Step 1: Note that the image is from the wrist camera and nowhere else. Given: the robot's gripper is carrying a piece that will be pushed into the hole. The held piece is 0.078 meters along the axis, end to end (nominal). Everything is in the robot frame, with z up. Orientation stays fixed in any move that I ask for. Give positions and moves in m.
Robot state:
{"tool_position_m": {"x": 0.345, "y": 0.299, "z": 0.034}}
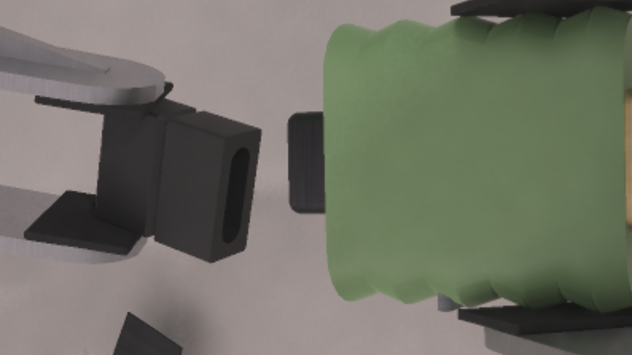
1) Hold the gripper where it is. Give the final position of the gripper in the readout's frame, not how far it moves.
{"x": 0.345, "y": 0.299, "z": 0.034}
